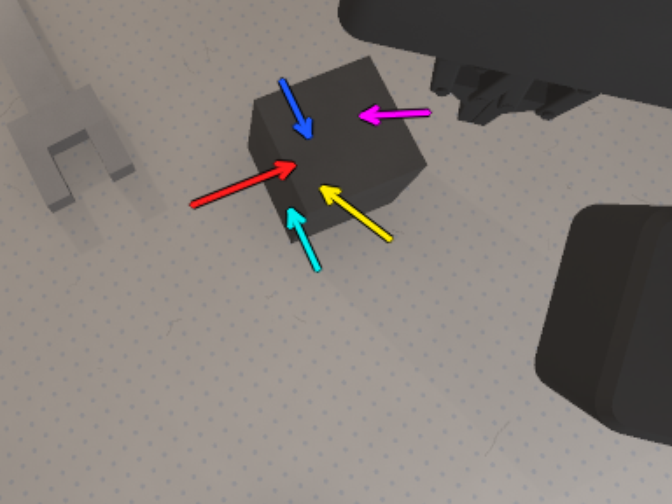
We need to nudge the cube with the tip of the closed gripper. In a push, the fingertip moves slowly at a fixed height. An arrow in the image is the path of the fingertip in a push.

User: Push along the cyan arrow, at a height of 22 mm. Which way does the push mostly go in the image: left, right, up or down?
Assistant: up

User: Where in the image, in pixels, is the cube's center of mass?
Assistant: (328, 155)

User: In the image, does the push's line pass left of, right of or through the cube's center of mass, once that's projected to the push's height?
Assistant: Left of it

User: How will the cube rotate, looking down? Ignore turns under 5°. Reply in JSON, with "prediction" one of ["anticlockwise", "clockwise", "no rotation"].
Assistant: {"prediction": "clockwise"}
